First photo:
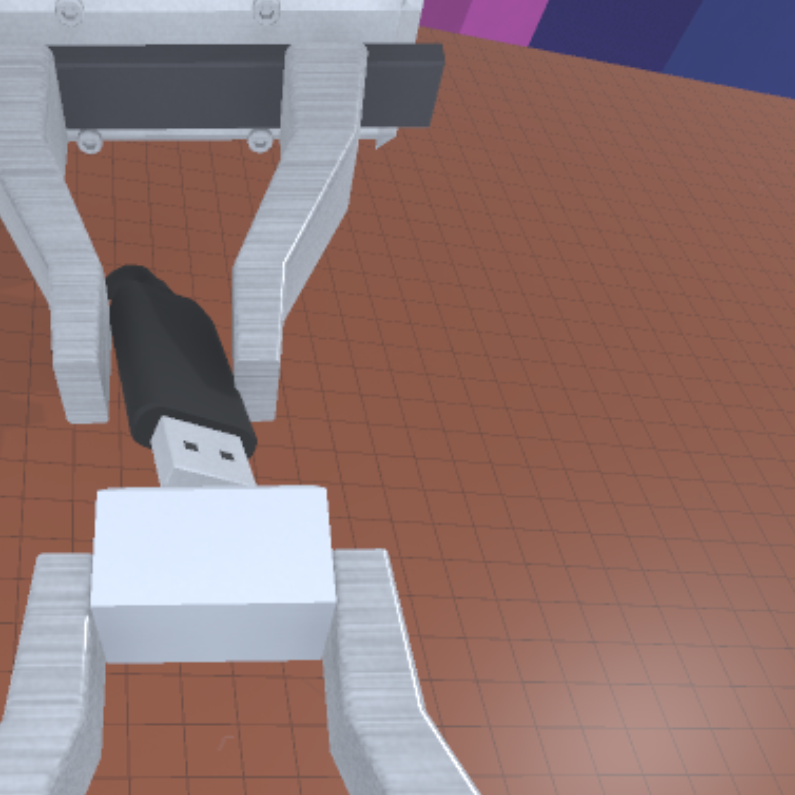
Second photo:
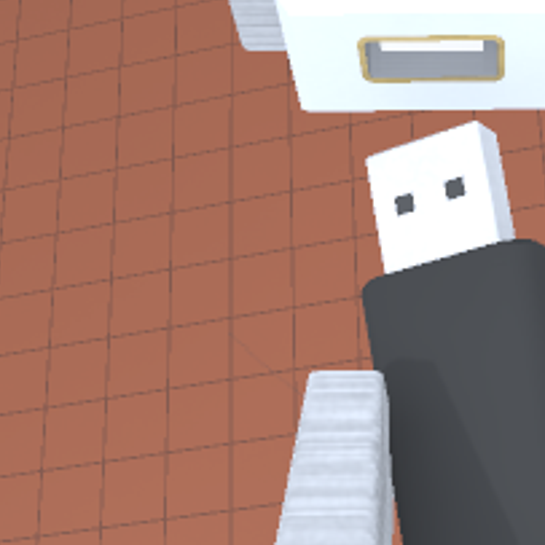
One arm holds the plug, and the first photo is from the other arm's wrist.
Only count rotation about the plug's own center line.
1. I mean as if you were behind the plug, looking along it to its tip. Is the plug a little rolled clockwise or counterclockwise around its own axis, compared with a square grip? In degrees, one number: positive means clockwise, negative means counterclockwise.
-24
